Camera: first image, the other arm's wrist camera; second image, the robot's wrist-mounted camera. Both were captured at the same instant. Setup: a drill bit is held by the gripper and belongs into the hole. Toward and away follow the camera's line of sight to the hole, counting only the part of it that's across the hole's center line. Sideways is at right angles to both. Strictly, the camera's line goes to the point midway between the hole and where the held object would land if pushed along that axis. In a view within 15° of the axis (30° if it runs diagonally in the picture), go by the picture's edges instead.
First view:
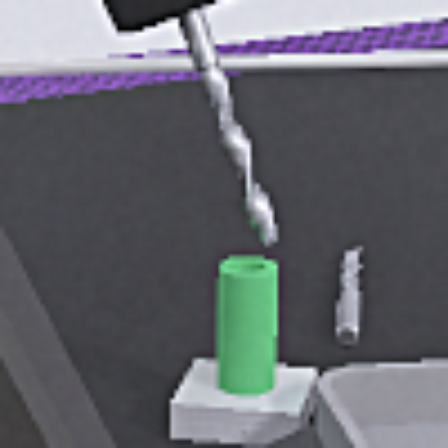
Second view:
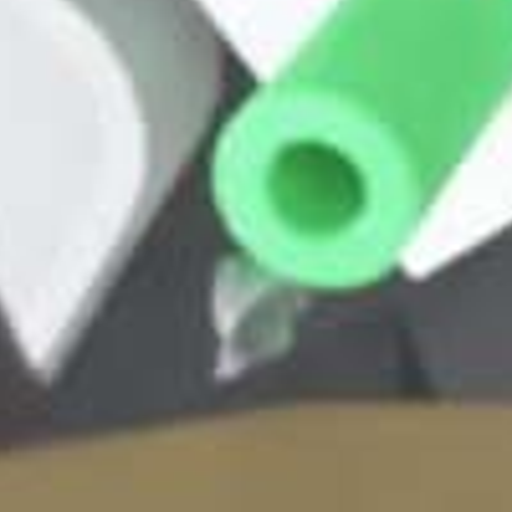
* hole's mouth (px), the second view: (315, 192)
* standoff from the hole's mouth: 4.2 mm
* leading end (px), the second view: (262, 285)
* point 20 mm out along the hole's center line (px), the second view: (184, 364)
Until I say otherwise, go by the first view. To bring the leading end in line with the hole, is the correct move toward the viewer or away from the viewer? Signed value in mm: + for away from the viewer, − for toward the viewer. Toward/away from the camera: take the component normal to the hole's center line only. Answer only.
-1.3
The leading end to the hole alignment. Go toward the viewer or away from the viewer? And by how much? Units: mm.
1.3 mm toward
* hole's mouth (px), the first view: (248, 265)
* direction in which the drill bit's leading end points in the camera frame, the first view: [0.34, 0.90, 0.27]
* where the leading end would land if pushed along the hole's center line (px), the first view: (268, 263)
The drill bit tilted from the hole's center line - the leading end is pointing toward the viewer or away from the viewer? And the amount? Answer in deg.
9° toward
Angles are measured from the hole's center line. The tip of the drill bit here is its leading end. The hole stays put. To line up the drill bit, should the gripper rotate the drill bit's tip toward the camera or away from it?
Rotate the tip 9° away from the camera.
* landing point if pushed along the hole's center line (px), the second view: (287, 250)
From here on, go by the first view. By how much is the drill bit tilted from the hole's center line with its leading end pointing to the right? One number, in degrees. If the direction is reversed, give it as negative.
+21
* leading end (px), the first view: (269, 242)
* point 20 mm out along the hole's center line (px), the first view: (251, 161)
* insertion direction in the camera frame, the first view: [-0.02, 0.90, 0.44]
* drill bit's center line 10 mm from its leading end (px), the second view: (267, 346)
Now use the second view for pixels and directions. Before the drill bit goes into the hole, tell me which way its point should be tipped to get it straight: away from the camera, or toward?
Toward
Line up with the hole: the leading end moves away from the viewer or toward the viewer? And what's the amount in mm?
4.0 mm toward
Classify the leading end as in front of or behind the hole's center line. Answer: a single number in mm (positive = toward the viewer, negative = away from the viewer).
-4.0
